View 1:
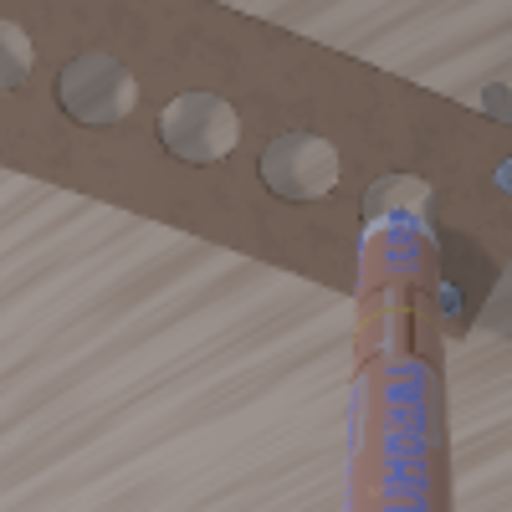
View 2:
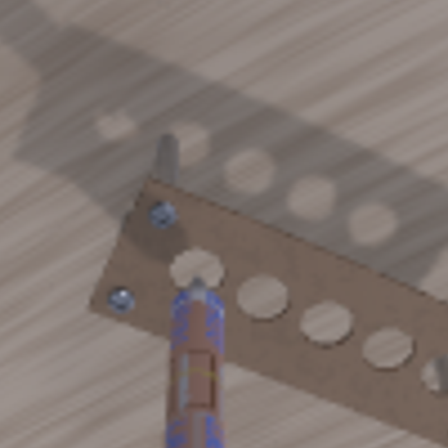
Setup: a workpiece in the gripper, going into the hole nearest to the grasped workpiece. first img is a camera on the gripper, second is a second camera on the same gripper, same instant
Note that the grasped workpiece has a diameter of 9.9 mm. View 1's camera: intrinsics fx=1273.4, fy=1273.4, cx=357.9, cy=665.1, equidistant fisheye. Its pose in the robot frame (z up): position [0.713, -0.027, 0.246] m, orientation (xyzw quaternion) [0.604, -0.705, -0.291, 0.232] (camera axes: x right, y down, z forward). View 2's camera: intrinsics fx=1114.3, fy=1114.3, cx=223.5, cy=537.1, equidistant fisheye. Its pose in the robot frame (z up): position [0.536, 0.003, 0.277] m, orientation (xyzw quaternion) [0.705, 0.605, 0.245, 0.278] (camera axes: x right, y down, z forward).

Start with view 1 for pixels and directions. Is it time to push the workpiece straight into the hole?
Yes. It's lined up and straight, so guide it straight in.

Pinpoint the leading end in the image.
(398, 208)

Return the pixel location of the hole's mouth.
(399, 210)

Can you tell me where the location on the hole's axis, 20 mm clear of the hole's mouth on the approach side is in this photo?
(400, 273)

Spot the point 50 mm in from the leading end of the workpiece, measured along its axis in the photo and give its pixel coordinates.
(398, 395)

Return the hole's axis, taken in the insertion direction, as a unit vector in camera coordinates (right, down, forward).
[0.02, -0.69, 0.72]

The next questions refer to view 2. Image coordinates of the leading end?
(198, 275)

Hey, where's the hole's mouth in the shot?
(197, 273)

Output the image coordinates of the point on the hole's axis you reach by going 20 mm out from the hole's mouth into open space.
(195, 327)

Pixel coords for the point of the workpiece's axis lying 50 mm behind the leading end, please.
(195, 430)

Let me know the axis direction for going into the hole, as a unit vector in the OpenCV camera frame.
[-0.01, -0.69, 0.73]

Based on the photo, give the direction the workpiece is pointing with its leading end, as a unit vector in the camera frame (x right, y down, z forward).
[-0.01, -0.69, 0.72]

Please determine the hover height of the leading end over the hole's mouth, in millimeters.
0.2 mm

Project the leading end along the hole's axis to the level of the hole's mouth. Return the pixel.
(198, 275)

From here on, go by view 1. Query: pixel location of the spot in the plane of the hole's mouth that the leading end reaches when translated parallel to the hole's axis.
(398, 207)
